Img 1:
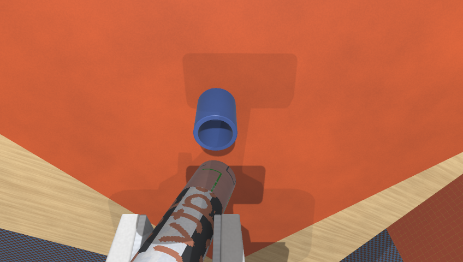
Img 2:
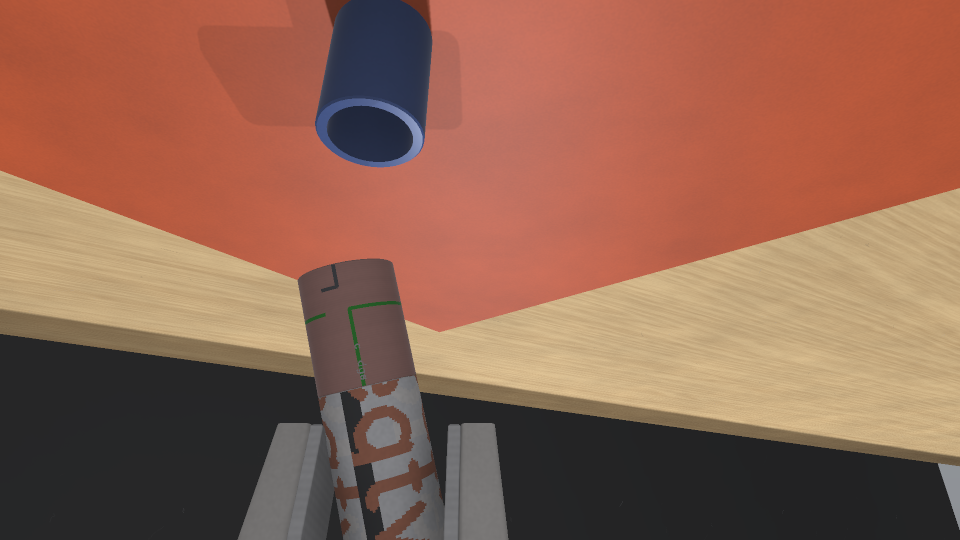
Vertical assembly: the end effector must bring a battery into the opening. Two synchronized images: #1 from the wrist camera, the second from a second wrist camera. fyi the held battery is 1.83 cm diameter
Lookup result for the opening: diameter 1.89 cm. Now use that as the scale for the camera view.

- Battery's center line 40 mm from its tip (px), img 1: (181, 239)
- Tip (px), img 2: (346, 271)
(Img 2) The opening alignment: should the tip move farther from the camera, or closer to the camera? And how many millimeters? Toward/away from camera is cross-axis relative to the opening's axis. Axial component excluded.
0 mm
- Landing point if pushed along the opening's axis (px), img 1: (217, 133)
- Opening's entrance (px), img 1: (215, 134)
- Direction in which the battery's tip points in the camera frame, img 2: [-0.23, -0.96, 0.17]
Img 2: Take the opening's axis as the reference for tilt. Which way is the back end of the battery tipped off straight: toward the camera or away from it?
The back end is tipped away from the camera.
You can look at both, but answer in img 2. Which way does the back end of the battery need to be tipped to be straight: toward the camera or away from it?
The back end needs to be tipped toward the camera.
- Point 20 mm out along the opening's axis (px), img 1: (214, 158)
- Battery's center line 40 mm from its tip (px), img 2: (386, 481)
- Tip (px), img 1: (216, 178)
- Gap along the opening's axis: 33 mm
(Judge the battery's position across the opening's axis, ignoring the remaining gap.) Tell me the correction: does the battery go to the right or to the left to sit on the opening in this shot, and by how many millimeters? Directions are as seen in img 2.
To the right, 1 millimeter
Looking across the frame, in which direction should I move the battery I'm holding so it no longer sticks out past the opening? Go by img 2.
To the right.
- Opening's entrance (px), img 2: (370, 135)
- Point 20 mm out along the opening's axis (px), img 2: (359, 213)
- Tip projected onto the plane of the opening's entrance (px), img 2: (365, 135)
